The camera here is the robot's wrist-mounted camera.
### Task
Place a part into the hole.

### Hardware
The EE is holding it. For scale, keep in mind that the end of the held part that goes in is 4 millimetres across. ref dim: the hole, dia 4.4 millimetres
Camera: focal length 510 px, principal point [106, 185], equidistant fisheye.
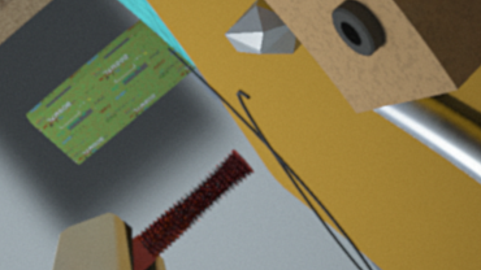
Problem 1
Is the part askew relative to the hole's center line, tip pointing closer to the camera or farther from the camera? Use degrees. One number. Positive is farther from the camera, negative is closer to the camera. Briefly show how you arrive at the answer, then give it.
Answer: If it were straight, the part would be seen about 83° from end-on
It's seen about 85° from end-on
Its back end leans 85 - 83 = 2° farther from the camera, so its tip points closer to the camera
Final answer: -2

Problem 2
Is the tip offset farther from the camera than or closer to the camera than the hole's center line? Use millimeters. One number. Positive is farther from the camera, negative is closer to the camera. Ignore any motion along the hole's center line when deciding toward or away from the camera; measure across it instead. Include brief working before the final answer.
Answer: Tip at [244, 160], hole at [351, 33]
Gap along the axis ≈ 26.2 mm
Pushed straight in, it lands at [389, 34]
Its miss has a component of 29.4 px closer to the camera
Scale that way ≈ 3.14 px/mm
Offset = 29.4 / 3.14 = 9.4 mm
Final answer: -9.4
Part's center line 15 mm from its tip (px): [152, 242]
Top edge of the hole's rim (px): [341, 22]
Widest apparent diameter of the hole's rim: 30 px
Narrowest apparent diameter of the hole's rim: 12 px
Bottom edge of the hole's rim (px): [360, 45]
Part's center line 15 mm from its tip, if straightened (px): [148, 238]
